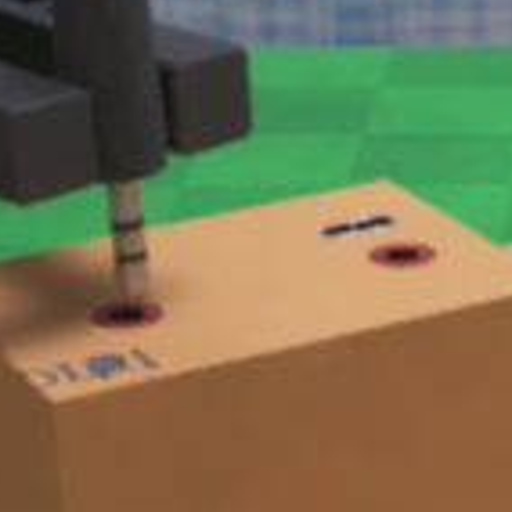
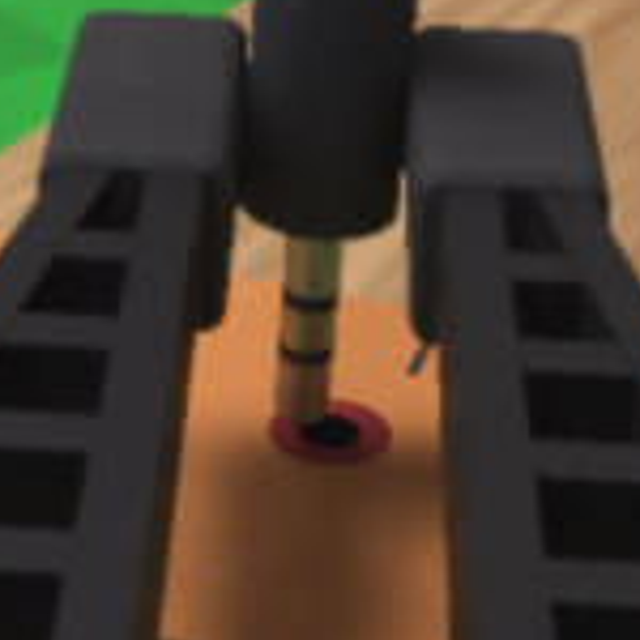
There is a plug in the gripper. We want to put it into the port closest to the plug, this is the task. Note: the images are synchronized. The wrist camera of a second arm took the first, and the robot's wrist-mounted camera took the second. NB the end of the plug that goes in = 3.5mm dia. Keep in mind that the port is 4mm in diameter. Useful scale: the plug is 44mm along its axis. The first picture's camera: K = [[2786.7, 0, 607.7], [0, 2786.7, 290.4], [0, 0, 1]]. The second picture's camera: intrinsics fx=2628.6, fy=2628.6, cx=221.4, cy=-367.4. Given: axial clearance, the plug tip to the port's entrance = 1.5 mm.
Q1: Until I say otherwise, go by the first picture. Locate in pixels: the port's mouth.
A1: (127, 315)

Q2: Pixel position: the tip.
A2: (136, 295)

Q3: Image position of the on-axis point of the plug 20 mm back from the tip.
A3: (113, 111)

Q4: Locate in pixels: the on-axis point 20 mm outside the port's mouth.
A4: (111, 129)

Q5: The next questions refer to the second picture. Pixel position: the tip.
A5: (300, 413)

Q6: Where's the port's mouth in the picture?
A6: (329, 431)

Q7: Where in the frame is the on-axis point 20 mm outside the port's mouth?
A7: (342, 129)

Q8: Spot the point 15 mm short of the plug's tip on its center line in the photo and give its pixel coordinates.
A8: (319, 188)

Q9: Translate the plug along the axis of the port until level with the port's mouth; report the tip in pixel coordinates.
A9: (299, 436)

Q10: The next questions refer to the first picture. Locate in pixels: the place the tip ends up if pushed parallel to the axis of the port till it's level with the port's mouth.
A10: (137, 309)

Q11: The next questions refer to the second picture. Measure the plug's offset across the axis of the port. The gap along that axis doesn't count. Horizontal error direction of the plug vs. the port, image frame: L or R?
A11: L

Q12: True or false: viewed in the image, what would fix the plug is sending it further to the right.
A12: True

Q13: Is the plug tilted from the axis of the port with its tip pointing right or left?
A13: left

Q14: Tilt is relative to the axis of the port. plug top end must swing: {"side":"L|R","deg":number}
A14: {"side":"L","deg":2}

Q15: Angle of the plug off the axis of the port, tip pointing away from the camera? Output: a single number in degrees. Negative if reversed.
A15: 0
